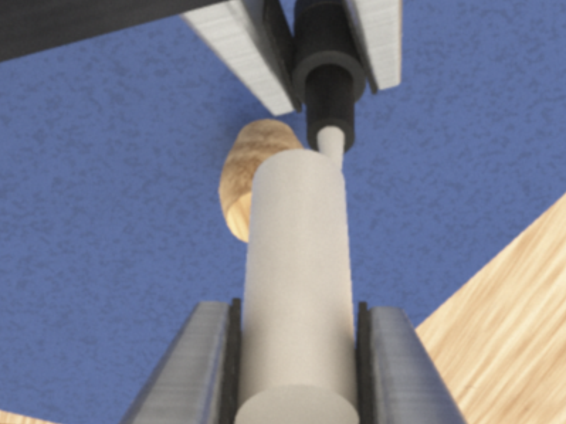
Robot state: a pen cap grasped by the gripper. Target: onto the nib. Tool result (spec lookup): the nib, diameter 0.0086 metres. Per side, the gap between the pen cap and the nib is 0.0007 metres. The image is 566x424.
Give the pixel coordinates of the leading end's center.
(298, 184)

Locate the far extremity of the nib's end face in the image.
(331, 185)

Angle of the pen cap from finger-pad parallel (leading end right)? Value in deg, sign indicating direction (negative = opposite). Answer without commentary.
-1

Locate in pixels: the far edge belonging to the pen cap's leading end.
(299, 220)

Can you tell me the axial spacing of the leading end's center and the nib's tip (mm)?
0 mm

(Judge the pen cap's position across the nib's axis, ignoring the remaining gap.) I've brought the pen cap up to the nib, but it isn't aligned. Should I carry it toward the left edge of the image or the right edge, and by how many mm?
The right edge, 5 mm

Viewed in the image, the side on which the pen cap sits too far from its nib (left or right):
Left

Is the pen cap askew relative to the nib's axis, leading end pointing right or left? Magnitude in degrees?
Left, 1 degree

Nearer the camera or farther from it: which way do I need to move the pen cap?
Nearer the camera.

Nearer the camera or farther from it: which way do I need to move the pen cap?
Nearer the camera.

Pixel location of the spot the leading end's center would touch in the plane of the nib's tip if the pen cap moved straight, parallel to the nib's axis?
(298, 183)

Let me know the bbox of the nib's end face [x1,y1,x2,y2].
[323, 172, 340, 185]

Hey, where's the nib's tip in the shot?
(331, 178)
